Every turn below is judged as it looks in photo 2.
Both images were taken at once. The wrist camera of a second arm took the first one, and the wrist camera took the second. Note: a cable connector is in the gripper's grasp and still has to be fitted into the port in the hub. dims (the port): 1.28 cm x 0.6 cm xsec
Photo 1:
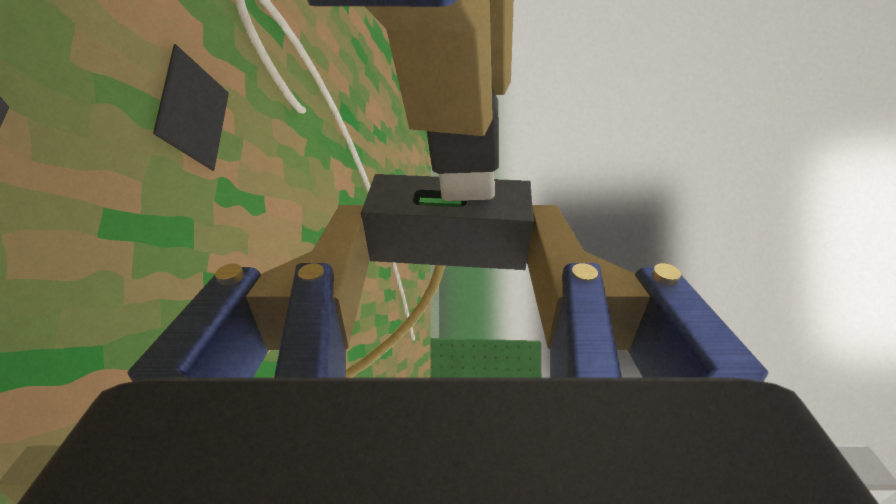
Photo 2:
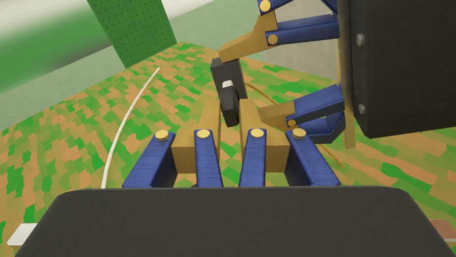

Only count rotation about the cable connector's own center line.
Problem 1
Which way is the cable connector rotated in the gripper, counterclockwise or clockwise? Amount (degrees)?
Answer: Counterclockwise, 15 degrees
